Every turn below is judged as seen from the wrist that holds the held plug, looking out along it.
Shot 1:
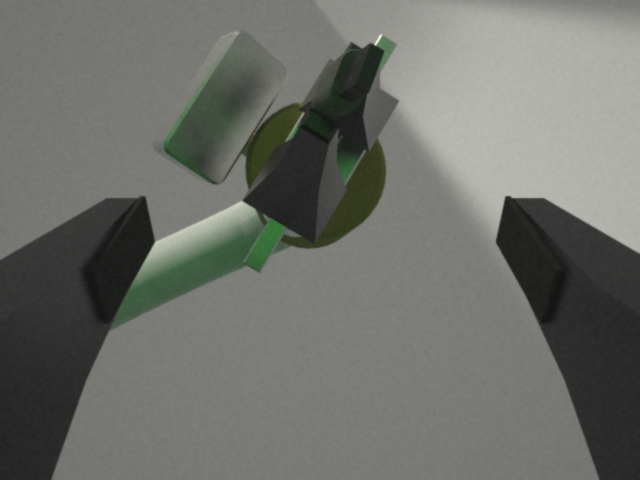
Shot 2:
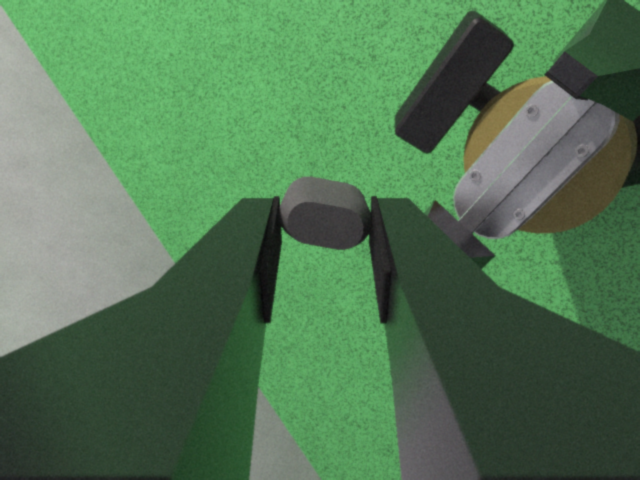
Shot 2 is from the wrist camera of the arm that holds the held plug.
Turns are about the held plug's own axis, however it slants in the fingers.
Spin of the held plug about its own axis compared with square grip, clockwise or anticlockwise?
clockwise
